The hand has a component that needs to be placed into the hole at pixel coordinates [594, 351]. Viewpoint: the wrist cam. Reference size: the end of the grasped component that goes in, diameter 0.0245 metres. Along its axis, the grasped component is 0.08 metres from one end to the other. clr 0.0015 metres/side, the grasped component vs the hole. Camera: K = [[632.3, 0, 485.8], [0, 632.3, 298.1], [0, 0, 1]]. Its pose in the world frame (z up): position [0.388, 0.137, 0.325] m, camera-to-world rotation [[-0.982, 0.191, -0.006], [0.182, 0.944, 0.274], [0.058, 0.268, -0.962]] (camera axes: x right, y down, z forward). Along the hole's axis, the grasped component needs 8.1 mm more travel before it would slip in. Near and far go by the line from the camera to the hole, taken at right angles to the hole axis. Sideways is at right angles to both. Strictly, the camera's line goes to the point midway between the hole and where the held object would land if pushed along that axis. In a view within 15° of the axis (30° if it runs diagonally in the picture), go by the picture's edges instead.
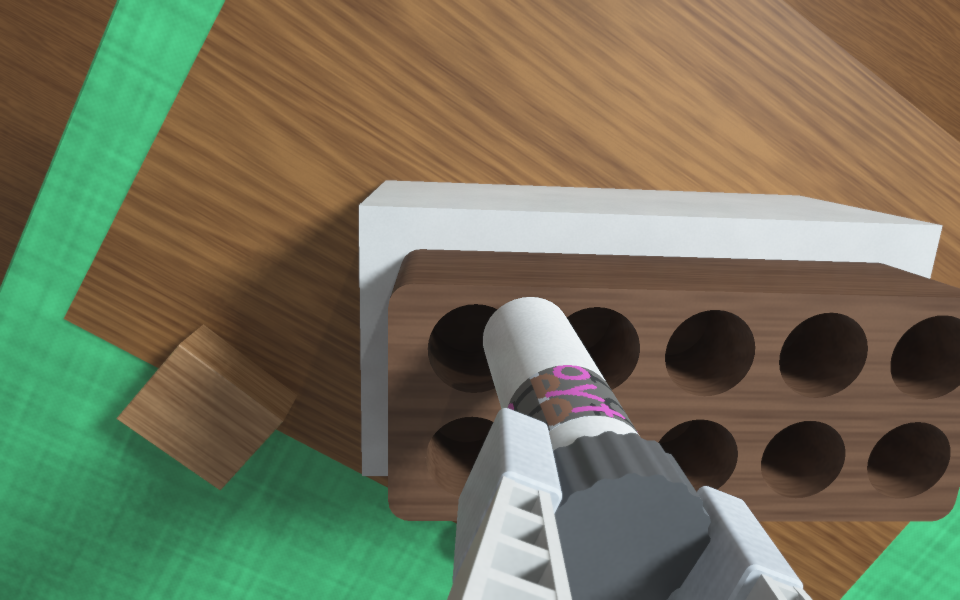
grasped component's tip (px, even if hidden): [525, 336]
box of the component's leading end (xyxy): [486, 300, 564, 370]
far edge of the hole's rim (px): [612, 389]
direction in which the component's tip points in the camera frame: [-0.14, -0.38, 0.91]
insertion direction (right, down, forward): [-0.06, -0.27, 0.96]
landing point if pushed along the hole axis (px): [522, 327]
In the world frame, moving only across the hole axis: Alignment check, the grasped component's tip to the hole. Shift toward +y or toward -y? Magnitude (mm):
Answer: +y, 11.8 mm
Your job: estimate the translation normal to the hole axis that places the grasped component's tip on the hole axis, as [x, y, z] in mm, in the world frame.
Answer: [-19.5, 11.8, 0.0]
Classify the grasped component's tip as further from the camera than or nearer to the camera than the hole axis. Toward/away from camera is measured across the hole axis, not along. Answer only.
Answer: nearer
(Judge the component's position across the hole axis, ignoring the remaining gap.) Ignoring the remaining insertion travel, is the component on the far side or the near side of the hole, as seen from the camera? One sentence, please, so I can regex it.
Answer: It is on the near side.
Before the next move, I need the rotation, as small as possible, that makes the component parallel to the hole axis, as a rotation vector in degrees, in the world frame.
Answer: [8, 3, 0]
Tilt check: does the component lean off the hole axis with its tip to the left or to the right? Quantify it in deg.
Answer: left, 1°
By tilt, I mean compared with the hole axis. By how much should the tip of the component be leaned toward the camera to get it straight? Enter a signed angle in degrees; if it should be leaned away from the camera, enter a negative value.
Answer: -8°
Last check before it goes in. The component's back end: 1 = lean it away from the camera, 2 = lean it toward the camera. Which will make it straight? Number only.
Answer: 2
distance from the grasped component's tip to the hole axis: 22.8 mm
